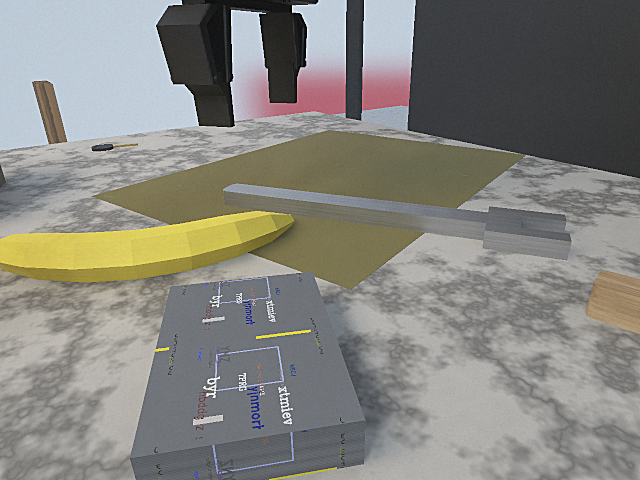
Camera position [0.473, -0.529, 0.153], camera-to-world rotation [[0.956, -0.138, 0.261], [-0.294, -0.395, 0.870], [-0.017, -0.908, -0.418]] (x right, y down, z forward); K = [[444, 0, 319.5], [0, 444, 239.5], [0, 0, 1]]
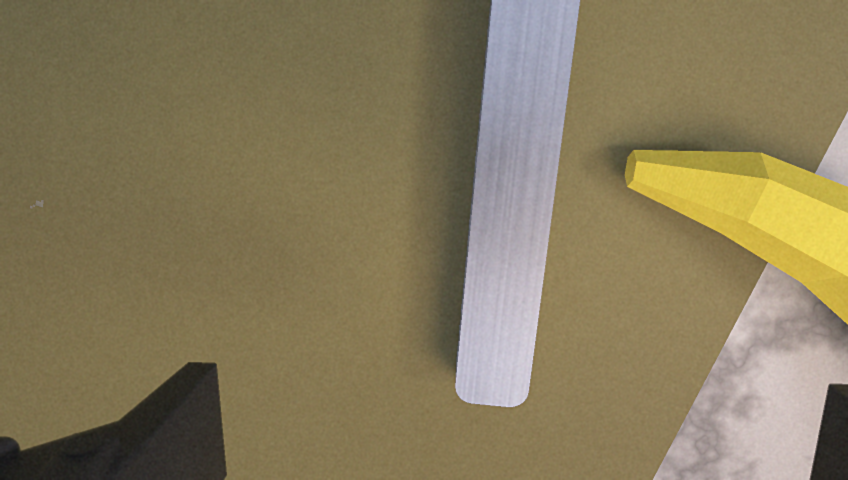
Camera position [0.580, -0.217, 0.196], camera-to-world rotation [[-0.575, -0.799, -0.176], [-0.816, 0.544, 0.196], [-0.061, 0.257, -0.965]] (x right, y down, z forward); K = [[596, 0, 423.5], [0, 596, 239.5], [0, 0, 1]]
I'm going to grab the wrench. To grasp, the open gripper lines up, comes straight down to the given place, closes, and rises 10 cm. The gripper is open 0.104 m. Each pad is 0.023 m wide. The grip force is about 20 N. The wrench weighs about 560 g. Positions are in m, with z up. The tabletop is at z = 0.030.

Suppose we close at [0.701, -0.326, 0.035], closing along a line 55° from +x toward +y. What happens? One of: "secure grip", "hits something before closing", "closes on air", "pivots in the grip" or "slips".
pivots in the grip
